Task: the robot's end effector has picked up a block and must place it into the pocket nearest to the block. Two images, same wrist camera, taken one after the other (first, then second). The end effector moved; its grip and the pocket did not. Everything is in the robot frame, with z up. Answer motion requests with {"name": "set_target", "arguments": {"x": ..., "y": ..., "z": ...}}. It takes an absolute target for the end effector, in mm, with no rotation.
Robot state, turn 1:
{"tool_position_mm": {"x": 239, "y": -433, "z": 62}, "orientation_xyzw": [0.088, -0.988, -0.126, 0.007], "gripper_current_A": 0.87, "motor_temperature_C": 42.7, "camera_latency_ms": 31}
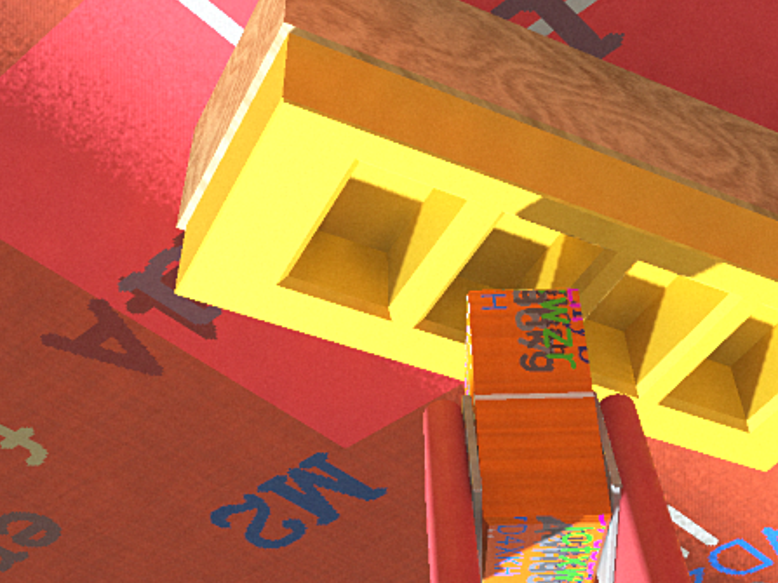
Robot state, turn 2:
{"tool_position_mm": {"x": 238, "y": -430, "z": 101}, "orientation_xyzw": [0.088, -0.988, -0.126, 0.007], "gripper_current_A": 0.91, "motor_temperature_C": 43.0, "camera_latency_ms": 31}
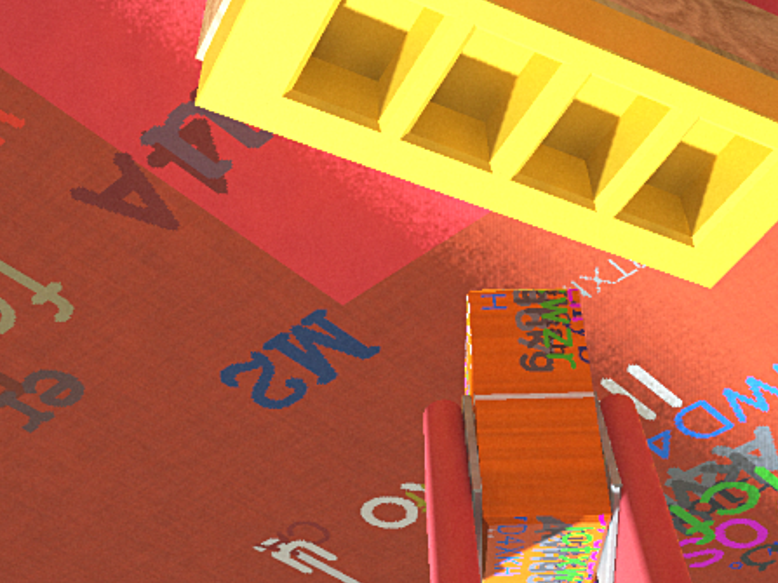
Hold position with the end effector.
{"name": "set_target", "arguments": {"x": 238, "y": -430, "z": 101}}
